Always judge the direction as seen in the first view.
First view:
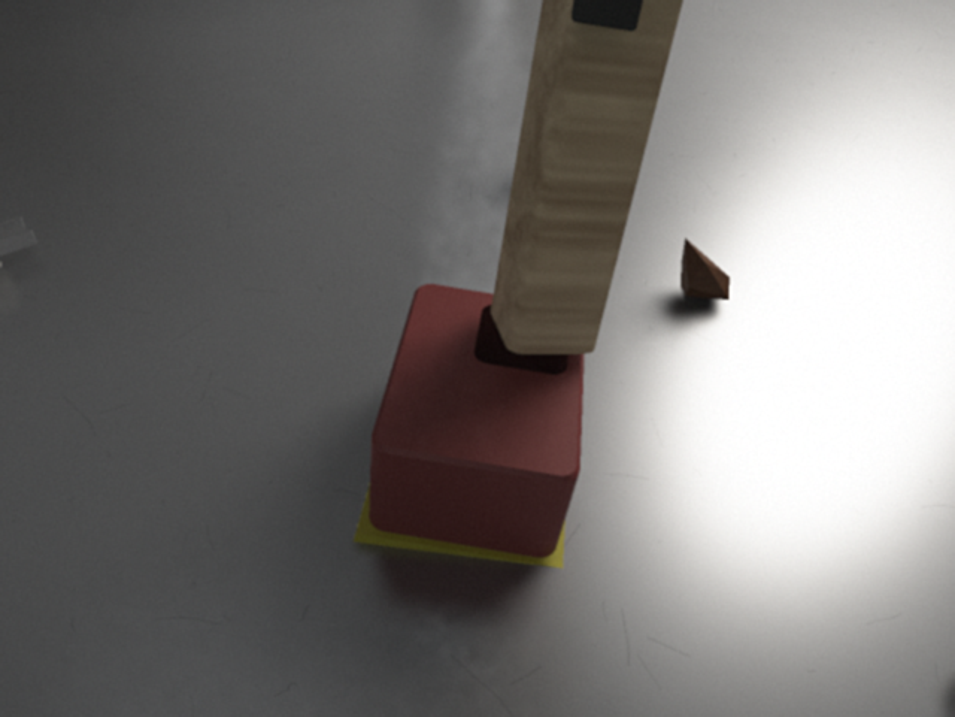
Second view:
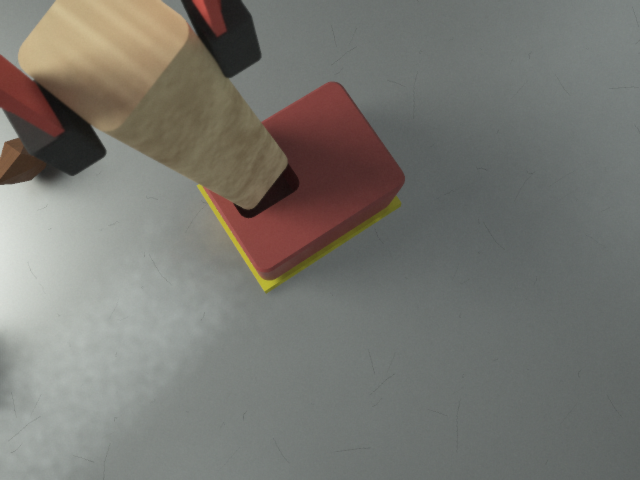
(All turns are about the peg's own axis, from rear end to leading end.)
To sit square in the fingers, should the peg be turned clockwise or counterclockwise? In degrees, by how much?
Clockwise, 18°
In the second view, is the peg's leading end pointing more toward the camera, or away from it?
Away
